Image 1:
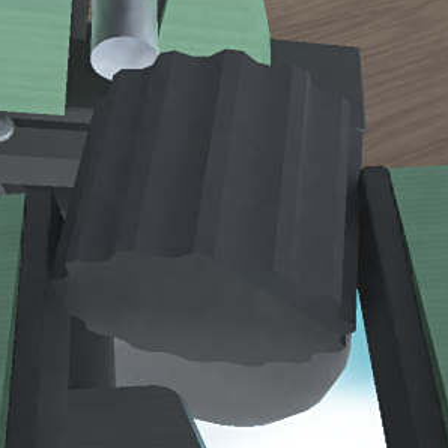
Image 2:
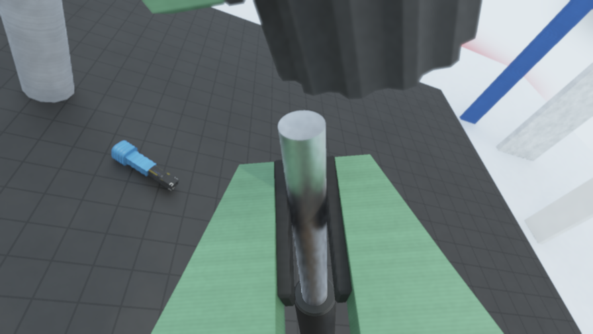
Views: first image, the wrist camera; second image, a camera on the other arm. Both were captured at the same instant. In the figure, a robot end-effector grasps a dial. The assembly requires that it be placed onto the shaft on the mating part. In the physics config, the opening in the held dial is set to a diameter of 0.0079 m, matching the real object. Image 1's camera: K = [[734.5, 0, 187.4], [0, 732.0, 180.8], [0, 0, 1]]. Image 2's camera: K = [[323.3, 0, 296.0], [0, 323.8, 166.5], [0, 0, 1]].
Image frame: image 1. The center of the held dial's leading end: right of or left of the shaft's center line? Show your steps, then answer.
Leading end at (225, 136), shaft at (124, 60)
Gap along the axis ≈ 12.1 mm
Pushed straight on, it lands at (218, 48)
Its miss has a component of 93.7 px right
Scale that way ≈ 8.98 px/mm
Offset = 93.7 / 8.98 = 10.4 mm
Answer: Right

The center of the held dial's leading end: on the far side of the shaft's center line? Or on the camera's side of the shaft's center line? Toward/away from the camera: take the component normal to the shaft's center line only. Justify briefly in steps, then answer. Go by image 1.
Image 1: leading end at (225, 136), shaft at (124, 60)
Image 2: leading end at (366, 34), shaft at (301, 124)
Let g be the gap along the axis, d the offset away from image 1's camera, and s the offset to the right in image 1
s ≈ 10.4 mm
In image 1 it looks 7.6 mm out along the axis: 0.75 g + 0.66 d - 0.05 s = 7.6
In image 2 it looks 11.6 mm out along the axis: 0.79 g - 0.6 d + 0.11 s = 11.6
Solving: g = 12.1 mm, d = -1.5 mm
Answer: Camera's side

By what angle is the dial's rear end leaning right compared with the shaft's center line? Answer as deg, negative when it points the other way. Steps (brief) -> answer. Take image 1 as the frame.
Leading end at (225, 136)
10 mm back along its center line: (213, 223)
If it were straight, that would be at (233, 222)
The difference has a component of 20.2 px left
At about 10.52 px/mm, that's 20.2 / 10.52 = 1.9 mm
Its rear end leans asin(1.9 / 10) = 11° that way, so its leading end points right
Answer: -11

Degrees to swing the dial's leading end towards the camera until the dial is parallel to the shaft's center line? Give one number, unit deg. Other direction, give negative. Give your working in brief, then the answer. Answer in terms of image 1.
If it were straight, the dial would be seen about 55° from end-on
It's seen about 56° from end-on
Its rear end leans 56 - 55 = 1° away from the camera, so its leading end points towards the camera
Answer: -1
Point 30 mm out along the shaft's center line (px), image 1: (124, 311)
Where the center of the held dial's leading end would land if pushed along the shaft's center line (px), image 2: (360, 107)

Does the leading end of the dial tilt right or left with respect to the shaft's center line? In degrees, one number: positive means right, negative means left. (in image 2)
10
